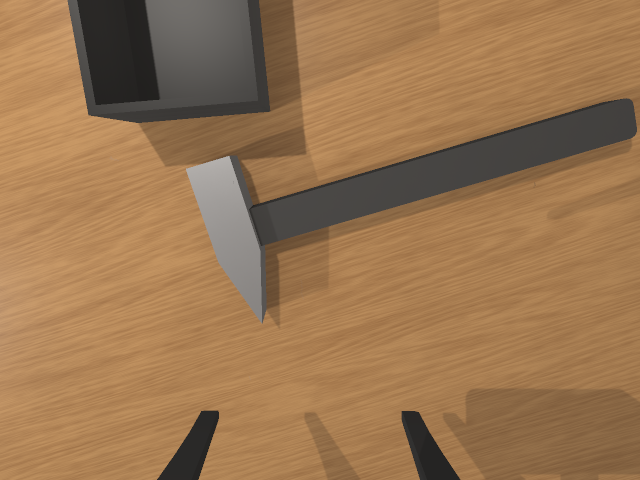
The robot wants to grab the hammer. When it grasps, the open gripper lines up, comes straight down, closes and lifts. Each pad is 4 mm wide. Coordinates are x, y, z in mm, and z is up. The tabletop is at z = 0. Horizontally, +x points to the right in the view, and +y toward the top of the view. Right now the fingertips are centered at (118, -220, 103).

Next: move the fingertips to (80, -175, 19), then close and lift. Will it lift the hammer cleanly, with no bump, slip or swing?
Yes

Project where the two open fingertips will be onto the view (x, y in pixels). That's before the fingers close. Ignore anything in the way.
(178, 254) and (307, 255)
